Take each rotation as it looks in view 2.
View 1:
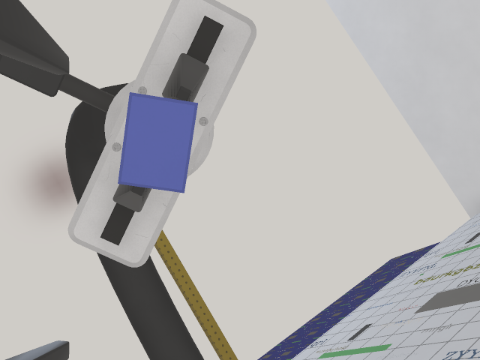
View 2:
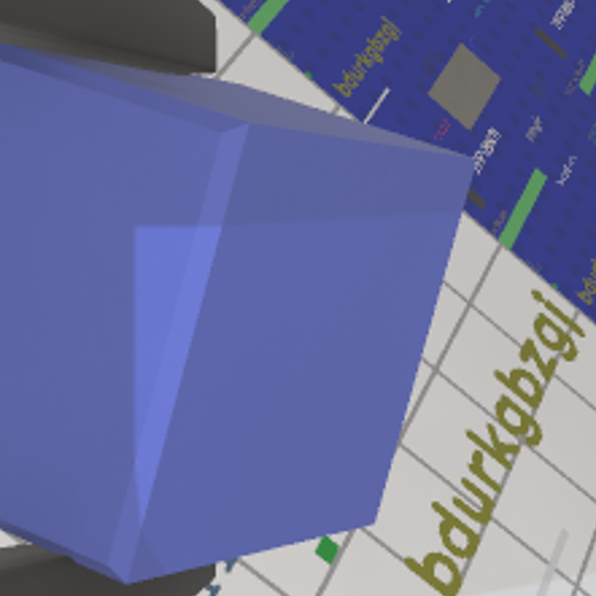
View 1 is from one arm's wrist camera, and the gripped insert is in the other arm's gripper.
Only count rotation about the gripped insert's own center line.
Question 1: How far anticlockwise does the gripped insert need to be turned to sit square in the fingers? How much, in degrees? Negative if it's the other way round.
17
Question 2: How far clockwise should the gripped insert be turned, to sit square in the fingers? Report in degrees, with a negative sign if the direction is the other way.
-17
